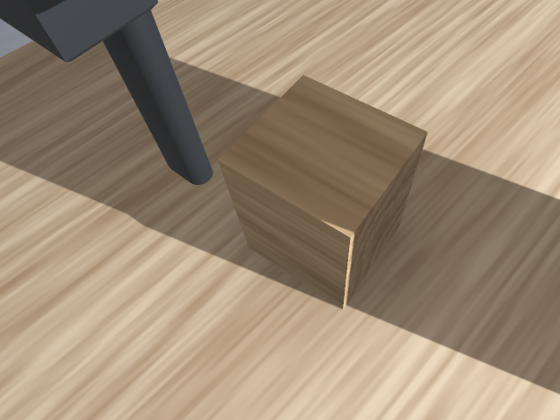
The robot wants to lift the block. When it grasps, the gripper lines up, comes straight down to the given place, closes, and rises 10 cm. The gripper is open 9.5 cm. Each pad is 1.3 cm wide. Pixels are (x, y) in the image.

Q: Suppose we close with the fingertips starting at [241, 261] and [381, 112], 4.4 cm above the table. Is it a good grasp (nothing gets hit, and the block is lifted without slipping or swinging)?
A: Yes
